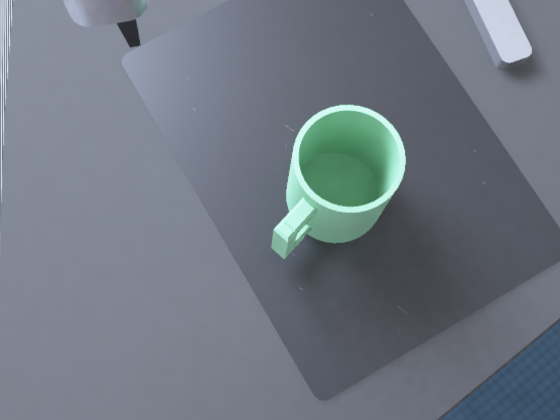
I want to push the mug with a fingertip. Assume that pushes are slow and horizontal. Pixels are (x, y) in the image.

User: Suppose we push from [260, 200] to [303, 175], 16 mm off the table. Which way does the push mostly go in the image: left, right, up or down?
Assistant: right

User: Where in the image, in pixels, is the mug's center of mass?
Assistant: [334, 187]

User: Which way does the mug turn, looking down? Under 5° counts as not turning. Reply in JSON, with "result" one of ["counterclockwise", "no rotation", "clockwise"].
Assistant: {"result": "clockwise"}
